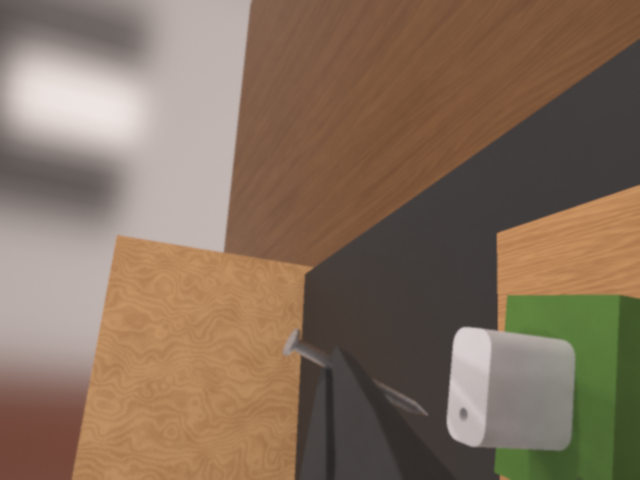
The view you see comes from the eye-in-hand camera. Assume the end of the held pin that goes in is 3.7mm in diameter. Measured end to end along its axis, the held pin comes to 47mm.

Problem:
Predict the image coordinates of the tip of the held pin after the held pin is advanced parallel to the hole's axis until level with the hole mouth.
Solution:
(458, 416)

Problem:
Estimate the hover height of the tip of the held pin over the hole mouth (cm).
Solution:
1.12

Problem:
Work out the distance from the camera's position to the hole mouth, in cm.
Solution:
17.5 cm

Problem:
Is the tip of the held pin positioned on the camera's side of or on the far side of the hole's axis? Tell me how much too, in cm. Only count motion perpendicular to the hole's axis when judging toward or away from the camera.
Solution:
0.22 cm to the far side

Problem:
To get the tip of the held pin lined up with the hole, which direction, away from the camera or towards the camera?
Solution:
towards

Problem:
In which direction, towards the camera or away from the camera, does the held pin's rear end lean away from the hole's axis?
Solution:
away

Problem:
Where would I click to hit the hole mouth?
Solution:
(463, 414)

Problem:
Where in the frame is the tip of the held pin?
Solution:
(427, 414)

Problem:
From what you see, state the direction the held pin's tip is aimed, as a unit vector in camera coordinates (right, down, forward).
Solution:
[0.85, 0.49, 0.18]

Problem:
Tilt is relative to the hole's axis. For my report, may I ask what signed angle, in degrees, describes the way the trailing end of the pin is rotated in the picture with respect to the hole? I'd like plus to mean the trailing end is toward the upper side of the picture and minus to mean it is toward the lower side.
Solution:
+21°

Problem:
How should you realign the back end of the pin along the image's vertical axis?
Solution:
Tilt it down

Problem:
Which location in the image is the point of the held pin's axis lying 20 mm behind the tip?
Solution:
(370, 384)
